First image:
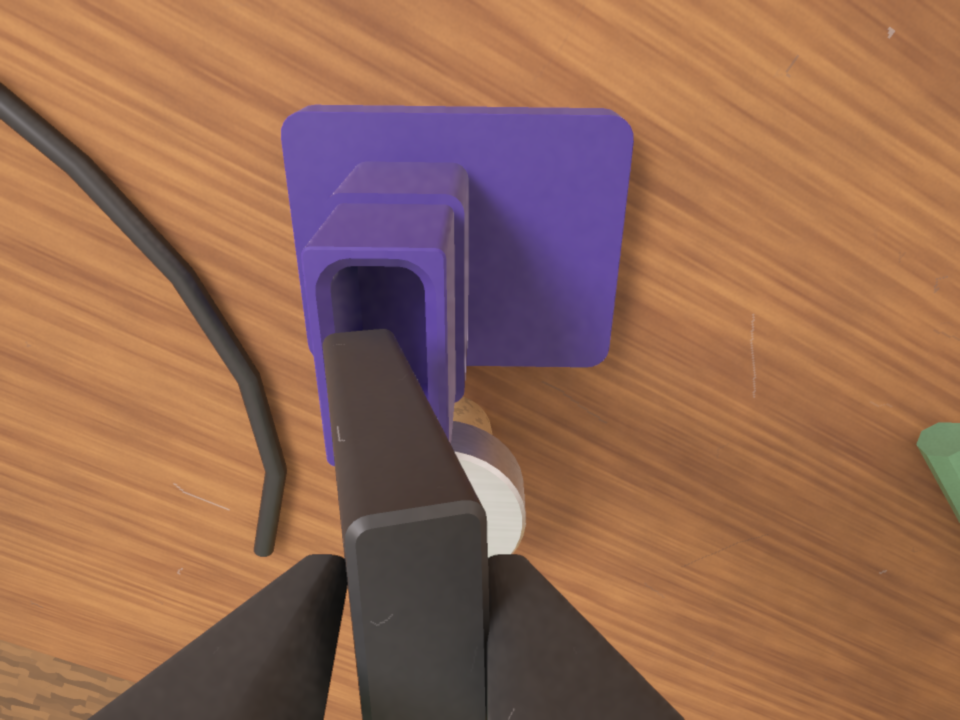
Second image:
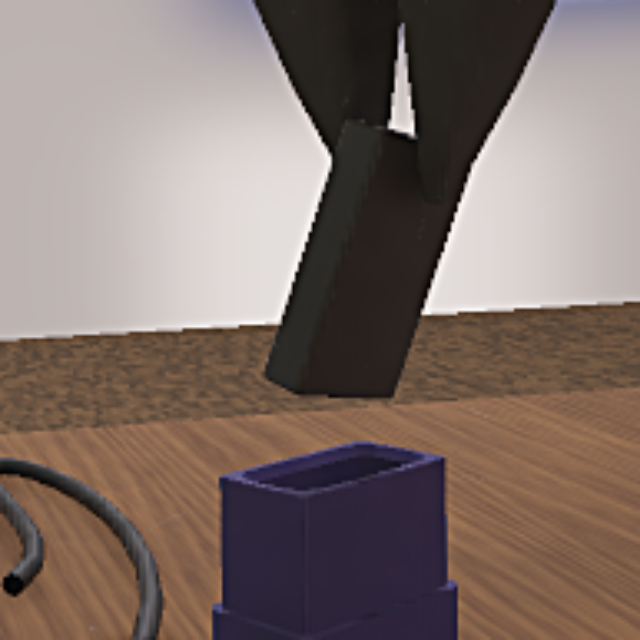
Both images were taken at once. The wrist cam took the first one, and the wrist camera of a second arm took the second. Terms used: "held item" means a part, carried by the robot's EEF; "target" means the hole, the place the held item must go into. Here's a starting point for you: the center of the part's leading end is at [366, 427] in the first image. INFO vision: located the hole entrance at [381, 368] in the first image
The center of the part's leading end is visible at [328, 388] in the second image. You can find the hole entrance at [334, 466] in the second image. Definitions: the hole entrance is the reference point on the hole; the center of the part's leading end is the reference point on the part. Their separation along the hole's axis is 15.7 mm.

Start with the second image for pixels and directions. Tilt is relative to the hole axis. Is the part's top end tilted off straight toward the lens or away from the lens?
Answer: Toward the lens, 2 degrees.
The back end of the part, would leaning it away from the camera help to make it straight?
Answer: Yes
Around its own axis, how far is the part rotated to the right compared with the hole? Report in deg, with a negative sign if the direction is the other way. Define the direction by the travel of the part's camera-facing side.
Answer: +1
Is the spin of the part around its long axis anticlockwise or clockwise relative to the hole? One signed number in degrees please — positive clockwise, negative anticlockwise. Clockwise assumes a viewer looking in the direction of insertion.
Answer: -1
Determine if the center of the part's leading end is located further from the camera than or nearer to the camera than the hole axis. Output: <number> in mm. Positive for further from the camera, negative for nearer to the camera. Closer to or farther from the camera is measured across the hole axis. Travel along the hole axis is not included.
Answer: -1
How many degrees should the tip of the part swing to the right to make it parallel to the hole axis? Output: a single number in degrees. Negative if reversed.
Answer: +19
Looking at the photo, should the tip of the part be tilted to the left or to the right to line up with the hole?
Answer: To the right.
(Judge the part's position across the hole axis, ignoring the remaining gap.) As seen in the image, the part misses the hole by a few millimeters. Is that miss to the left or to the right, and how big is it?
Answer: To the left, 1 mm
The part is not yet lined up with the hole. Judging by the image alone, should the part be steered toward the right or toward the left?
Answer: Toward the right
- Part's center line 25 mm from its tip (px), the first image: [386, 510]
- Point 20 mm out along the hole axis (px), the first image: [360, 435]
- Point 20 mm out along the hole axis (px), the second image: [333, 366]
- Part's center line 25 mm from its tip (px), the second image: [368, 269]
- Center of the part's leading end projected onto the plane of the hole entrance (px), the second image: [329, 467]
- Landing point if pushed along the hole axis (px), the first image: [381, 375]
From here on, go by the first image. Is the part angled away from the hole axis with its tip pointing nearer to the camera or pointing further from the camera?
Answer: Further
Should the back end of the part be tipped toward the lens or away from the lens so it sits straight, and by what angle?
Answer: Away from the lens, 15°
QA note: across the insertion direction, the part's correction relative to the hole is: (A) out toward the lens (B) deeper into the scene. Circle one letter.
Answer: A
